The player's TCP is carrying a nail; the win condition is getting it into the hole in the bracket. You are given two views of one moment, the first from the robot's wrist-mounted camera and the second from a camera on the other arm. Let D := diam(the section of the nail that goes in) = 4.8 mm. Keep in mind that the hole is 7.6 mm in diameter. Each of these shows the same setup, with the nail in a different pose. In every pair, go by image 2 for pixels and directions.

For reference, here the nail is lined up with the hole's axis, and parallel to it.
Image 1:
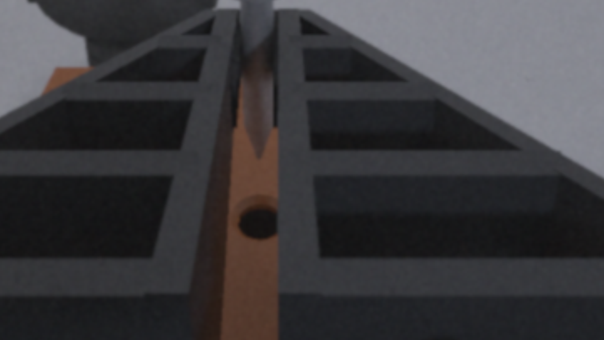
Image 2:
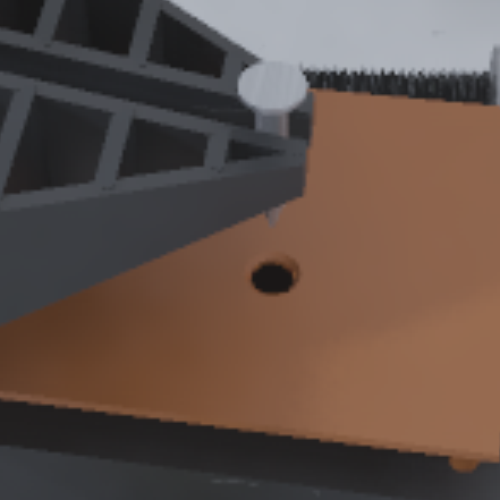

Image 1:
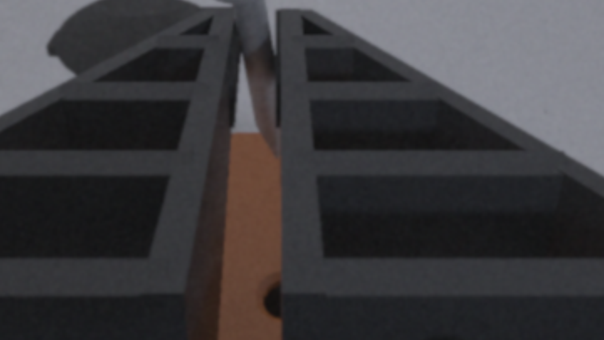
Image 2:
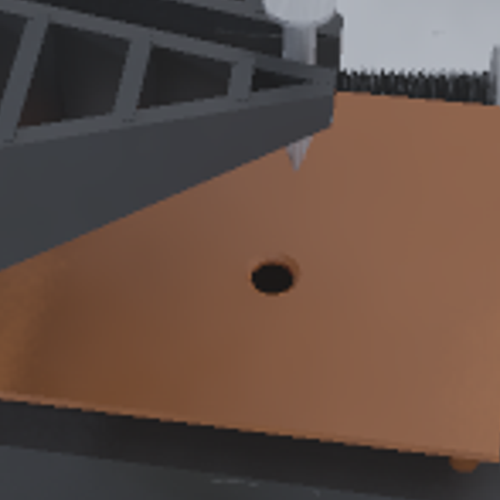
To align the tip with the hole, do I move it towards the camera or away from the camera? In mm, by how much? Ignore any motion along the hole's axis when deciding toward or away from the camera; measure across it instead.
0.5 mm away
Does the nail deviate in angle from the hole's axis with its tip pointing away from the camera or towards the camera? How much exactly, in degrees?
5 deg towards
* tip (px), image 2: (295, 170)
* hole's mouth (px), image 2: (272, 273)
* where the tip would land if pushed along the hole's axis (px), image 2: (293, 275)
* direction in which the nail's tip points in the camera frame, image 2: [0.03, 0.71, 0.70]

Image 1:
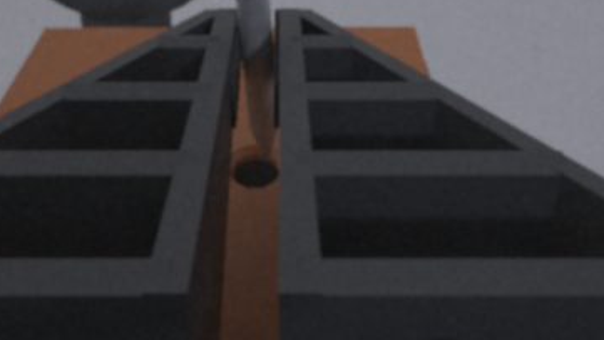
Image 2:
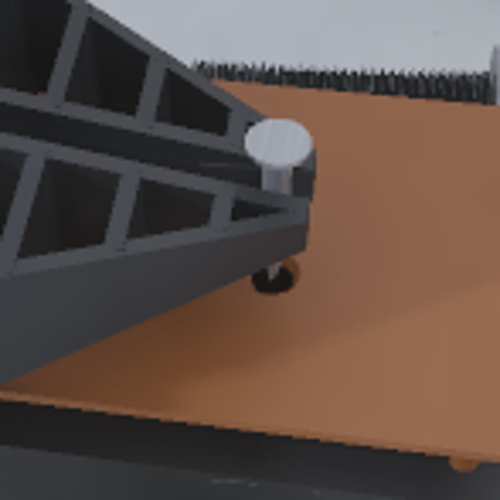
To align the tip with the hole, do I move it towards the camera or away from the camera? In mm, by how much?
1.9 mm away
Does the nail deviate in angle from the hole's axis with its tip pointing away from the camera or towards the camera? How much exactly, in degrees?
2 deg towards
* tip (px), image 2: (271, 278)
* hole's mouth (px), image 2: (272, 273)
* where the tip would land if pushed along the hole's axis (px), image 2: (271, 281)
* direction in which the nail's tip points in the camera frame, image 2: [0.01, 0.67, 0.74]
